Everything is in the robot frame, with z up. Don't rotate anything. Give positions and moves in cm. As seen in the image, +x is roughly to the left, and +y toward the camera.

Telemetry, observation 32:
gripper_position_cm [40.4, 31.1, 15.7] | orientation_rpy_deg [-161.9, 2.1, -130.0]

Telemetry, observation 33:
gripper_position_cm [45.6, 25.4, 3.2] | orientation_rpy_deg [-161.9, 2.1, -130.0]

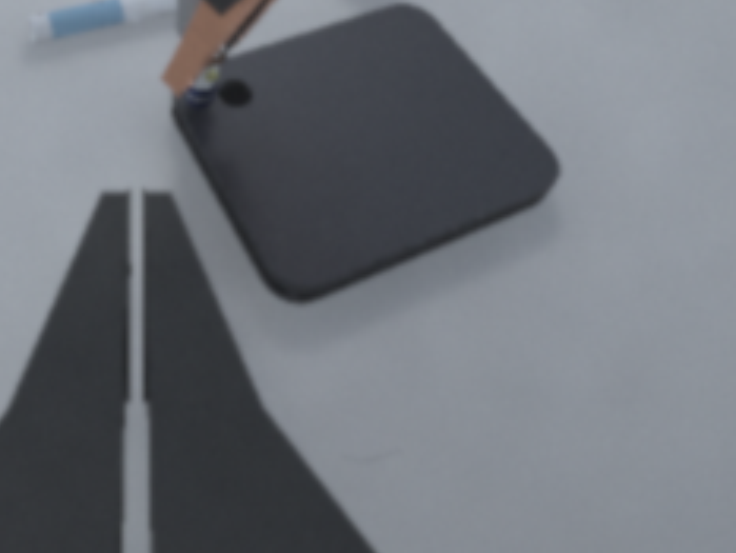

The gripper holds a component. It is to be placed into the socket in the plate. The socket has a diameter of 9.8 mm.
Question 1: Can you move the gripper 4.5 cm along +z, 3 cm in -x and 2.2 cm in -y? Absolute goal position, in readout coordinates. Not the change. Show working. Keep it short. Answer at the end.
Now at [45.6, 25.4, 3.2]
Move by [-3.0, -2.2, 4.5]
x: 45.6 - 3.0 = 42.6
y: 25.4 - 2.2 = 23.2
z: 3.2 + 4.5 = 7.7
Answer: [42.6, 23.2, 7.7]
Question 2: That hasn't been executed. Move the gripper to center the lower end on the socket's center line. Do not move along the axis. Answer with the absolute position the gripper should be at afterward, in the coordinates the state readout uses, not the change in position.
[44.6, 25.0, 3.2]
